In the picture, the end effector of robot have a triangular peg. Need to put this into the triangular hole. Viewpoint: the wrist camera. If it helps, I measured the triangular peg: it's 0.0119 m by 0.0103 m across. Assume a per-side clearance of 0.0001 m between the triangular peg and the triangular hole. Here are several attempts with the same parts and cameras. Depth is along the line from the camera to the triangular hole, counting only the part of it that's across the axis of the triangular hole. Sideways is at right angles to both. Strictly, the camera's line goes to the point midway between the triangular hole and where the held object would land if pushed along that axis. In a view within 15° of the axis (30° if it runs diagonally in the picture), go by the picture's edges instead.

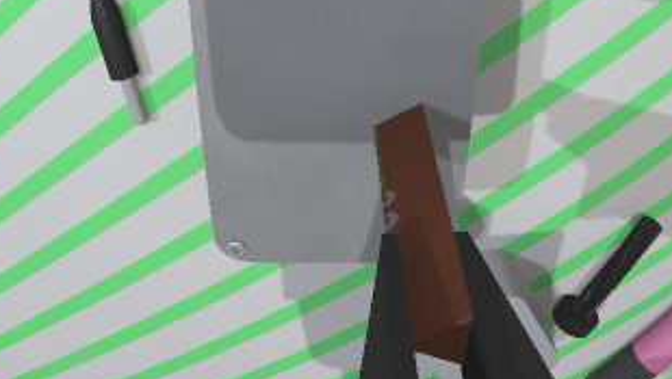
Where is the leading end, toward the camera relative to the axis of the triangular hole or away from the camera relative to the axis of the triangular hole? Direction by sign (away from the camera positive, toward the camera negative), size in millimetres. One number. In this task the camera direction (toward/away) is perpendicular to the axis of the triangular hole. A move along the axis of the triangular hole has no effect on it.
0
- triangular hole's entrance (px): (404, 126)
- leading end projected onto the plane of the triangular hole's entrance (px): (404, 126)

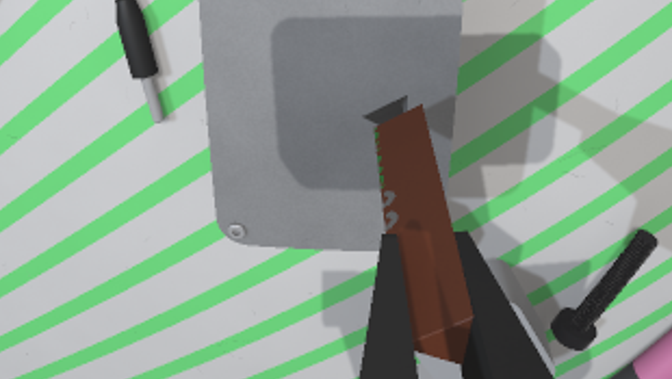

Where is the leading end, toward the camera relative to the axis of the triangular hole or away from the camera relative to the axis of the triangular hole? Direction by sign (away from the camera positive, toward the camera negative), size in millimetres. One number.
-4
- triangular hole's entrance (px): (391, 117)
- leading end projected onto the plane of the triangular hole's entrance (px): (402, 102)

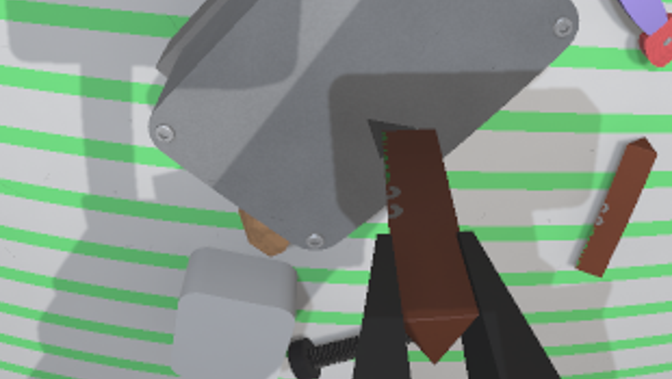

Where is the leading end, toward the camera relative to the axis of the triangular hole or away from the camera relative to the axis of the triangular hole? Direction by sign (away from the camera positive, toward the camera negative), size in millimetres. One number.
-4
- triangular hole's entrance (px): (388, 135)
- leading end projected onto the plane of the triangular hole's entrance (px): (404, 120)

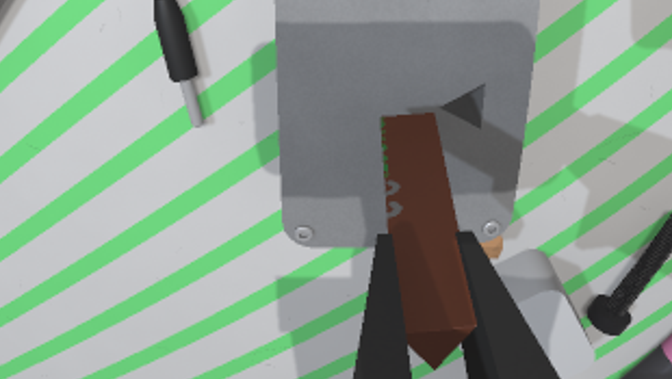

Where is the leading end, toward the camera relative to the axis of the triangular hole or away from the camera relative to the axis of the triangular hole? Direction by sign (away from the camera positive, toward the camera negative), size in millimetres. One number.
-6
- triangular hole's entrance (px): (468, 106)
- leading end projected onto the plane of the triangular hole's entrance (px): (402, 105)

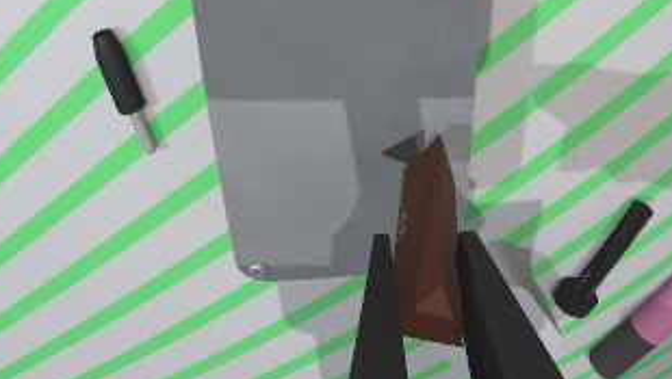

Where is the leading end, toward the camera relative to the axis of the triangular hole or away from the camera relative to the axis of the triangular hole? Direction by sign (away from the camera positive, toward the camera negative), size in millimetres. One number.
-1
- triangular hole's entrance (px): (409, 151)
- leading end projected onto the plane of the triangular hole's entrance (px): (427, 142)

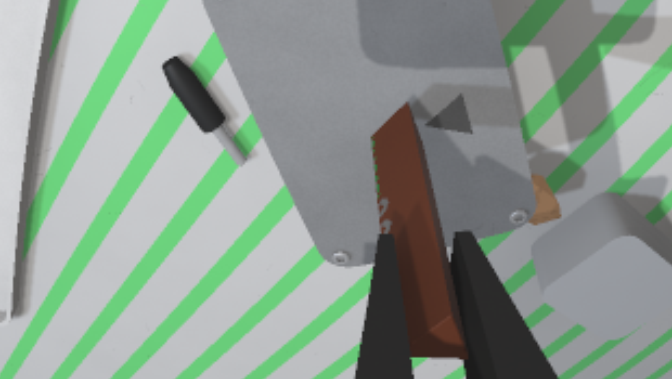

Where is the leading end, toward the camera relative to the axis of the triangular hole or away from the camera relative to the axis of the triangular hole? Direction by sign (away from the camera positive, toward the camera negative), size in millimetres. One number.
-6
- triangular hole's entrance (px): (453, 118)
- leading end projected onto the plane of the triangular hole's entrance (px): (398, 104)

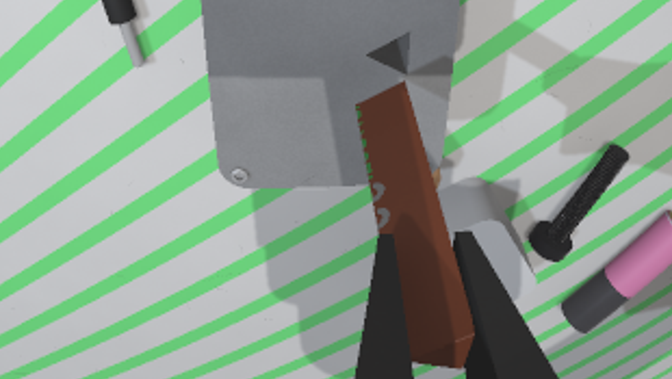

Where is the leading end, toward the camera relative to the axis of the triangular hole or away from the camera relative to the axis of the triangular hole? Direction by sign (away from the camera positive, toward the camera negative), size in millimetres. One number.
-1
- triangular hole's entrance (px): (394, 54)
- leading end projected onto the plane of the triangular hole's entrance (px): (375, 54)

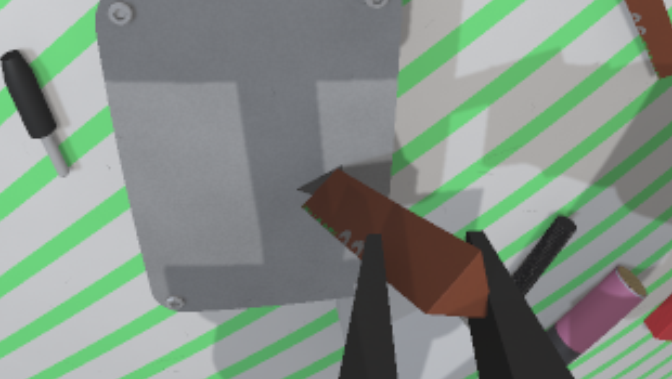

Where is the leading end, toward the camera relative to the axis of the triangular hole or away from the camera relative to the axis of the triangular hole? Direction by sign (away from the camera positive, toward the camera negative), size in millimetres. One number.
0
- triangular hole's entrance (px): (326, 186)
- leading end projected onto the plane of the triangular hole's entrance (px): (326, 186)
